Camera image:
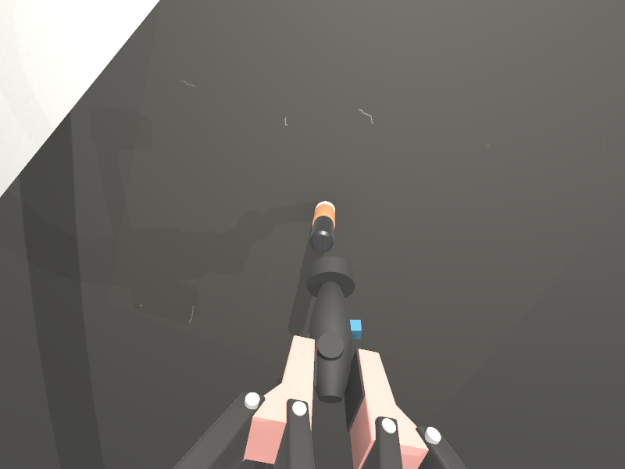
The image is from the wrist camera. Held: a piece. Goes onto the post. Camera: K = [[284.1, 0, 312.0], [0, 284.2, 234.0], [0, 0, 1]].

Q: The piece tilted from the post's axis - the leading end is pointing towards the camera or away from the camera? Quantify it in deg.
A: towards, 22°
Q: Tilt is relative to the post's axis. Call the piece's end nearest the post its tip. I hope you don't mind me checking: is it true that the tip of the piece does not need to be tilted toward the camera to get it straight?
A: Yes
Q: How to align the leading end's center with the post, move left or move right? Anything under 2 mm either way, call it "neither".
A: left
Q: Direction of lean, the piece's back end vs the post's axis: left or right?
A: right
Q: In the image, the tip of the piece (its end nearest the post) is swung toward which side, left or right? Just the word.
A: left
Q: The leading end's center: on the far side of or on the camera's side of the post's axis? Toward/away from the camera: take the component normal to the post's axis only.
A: far side
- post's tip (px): [321, 243]
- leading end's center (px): [330, 271]
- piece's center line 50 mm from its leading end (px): [330, 356]
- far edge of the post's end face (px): [320, 251]
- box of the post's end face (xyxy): [312, 234, 330, 251]
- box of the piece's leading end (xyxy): [307, 256, 353, 285]
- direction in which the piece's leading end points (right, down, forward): [0.05, -0.68, 0.73]
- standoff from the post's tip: 34.2 mm
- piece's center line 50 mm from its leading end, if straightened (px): [328, 328]
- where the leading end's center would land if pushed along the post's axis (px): [331, 248]
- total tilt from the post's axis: 22°
